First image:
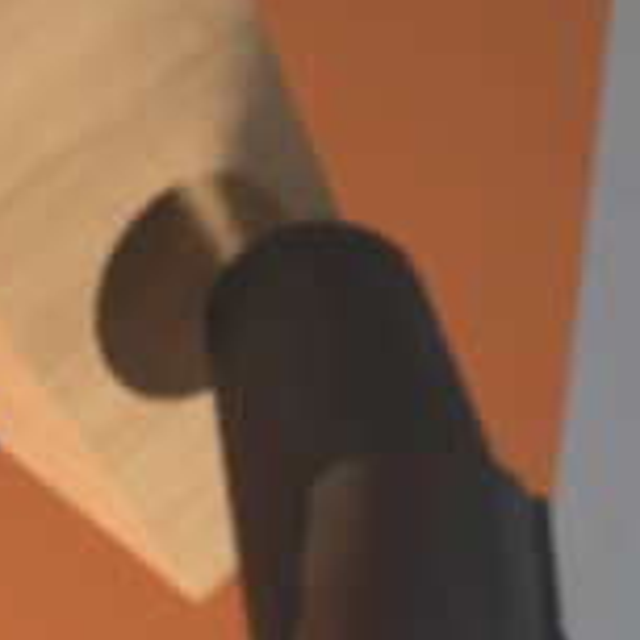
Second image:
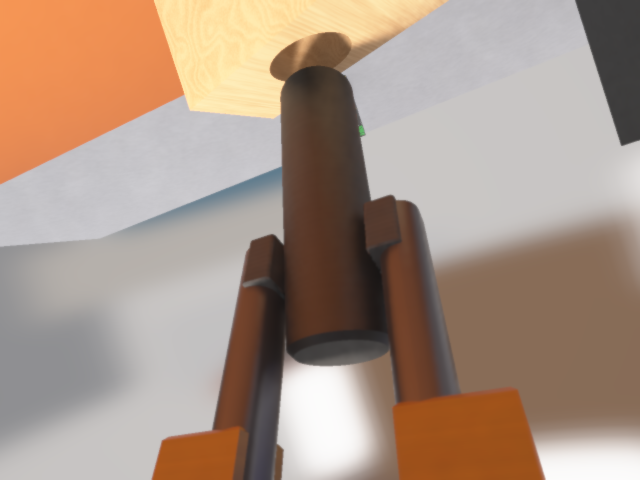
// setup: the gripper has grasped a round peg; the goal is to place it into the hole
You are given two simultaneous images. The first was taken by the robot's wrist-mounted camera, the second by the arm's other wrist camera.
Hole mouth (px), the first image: (198, 289)
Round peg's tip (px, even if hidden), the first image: (314, 311)
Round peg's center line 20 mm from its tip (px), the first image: (336, 392)
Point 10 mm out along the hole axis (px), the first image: (244, 314)
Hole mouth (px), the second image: (310, 59)
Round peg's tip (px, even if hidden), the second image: (316, 95)
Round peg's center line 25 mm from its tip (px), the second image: (320, 138)
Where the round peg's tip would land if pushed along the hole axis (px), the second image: (309, 75)
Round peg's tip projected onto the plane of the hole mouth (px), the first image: (271, 289)

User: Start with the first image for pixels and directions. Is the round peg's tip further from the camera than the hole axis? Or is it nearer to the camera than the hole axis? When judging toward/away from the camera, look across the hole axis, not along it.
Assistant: Further

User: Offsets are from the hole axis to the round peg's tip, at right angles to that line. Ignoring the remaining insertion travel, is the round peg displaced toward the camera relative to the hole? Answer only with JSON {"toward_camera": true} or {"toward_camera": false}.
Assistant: {"toward_camera": false}

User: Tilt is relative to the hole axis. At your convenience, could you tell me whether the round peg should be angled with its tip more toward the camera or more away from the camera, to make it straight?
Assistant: Toward

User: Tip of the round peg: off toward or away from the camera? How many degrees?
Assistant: Away, 24°

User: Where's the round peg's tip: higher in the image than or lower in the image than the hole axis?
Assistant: Higher

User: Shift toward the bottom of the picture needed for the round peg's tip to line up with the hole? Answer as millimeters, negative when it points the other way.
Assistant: 4.6

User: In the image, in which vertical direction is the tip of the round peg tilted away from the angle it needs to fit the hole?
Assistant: Up
